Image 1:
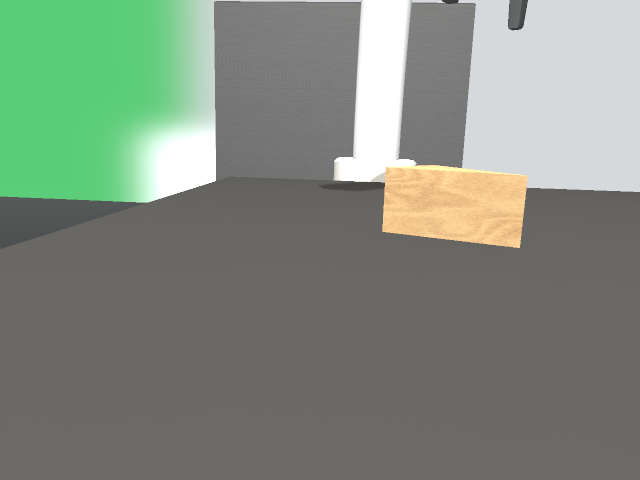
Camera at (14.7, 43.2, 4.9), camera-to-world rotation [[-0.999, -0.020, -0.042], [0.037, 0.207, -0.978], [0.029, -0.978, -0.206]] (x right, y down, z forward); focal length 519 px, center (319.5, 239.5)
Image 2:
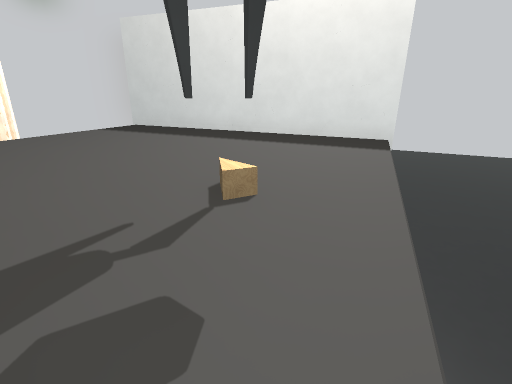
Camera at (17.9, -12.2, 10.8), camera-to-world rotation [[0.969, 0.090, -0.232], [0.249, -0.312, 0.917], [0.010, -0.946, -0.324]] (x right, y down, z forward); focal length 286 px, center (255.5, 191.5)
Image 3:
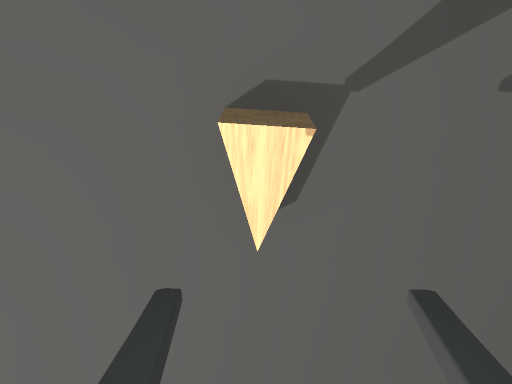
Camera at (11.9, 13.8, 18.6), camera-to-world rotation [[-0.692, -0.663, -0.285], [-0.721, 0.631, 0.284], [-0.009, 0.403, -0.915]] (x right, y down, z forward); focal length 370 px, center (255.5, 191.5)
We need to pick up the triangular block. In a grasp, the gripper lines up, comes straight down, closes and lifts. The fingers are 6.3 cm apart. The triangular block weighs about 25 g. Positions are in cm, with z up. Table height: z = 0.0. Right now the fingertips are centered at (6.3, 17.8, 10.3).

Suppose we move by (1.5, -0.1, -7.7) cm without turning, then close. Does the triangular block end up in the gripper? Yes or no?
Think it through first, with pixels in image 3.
Open fingertips: (189, 164) and (327, 165)
Their height above the table: 2.6 cm
Way in: clear.
The fingers overlap it by 0.6 cm from their tips.
Width at the pads: 2.9 cm
Once gripped, the pads press on it about 20° from head-on.
Weight: about 25 g
Center of mass: (263, 160), 0.1 cm horizontally from the middle of where it's gripped
The pads can hold that.
Answer: Yes
